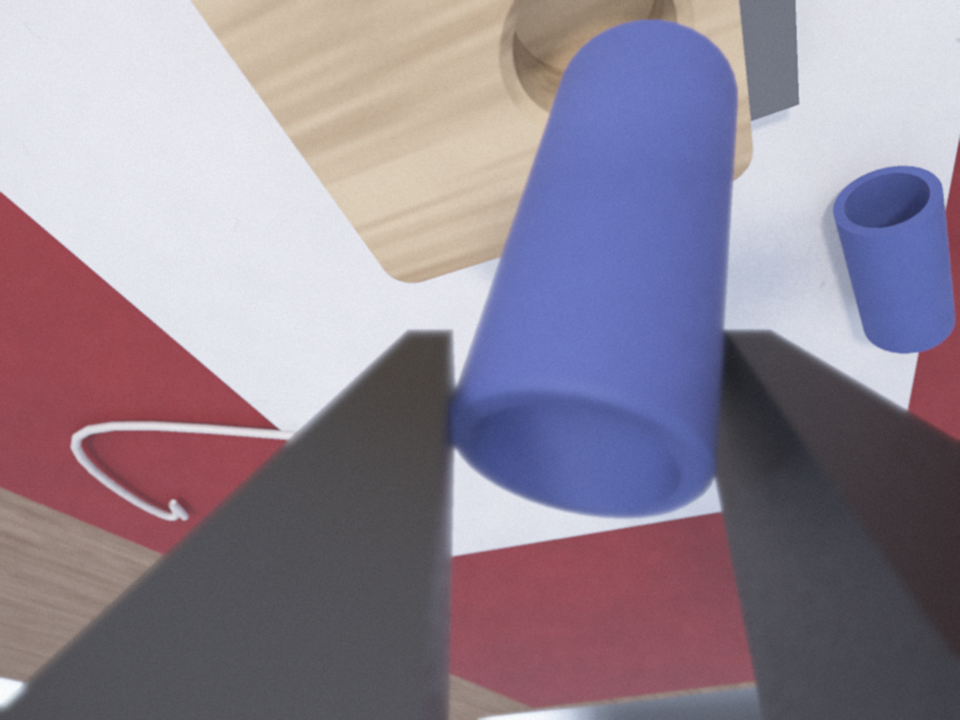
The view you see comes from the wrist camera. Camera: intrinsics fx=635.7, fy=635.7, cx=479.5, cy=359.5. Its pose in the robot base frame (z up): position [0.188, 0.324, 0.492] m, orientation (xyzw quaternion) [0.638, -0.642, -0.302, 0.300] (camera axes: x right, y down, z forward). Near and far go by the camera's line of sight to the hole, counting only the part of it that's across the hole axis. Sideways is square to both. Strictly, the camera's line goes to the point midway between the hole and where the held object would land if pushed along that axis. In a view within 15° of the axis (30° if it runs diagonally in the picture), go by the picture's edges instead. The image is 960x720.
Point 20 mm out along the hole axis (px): (614, 126)
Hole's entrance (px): (595, 52)
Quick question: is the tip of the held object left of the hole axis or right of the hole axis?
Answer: Right
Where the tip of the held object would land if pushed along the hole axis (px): (629, 63)
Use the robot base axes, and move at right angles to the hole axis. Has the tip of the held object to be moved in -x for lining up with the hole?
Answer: No
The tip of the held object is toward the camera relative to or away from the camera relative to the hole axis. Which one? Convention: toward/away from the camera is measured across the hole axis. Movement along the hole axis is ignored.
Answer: Away
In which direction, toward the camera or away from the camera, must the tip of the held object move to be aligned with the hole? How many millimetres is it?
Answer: 4 mm toward
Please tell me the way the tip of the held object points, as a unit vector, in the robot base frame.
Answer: [0.08, -0.26, -0.96]
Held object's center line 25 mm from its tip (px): (617, 237)
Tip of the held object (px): (643, 108)
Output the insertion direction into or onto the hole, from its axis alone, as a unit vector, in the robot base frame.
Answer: [0.00, 0.00, -1.00]
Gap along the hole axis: 13 mm
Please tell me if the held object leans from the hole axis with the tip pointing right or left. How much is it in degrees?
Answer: 15.7° right
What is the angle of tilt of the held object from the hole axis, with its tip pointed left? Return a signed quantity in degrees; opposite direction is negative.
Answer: -15.7
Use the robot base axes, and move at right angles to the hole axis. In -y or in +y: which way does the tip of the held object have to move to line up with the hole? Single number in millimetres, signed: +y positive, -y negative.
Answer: 5
